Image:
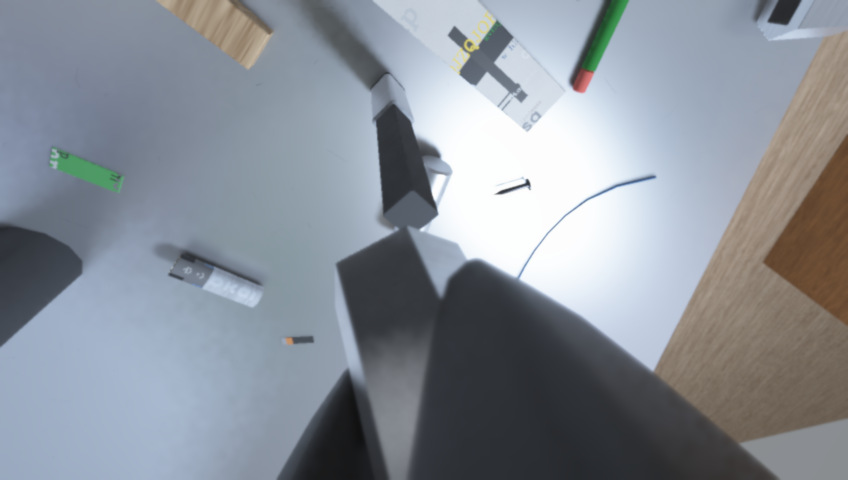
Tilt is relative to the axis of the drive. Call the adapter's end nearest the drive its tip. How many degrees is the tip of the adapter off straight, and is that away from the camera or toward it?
10°, toward the camera
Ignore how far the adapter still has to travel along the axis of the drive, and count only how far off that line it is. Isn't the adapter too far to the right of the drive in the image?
No
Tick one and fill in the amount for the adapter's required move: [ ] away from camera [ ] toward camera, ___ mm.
Away from camera, 8.2 mm
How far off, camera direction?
8.2 mm too close to the camera.
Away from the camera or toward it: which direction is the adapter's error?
Toward the camera.
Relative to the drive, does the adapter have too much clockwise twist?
No.
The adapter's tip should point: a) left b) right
b
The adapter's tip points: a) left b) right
a
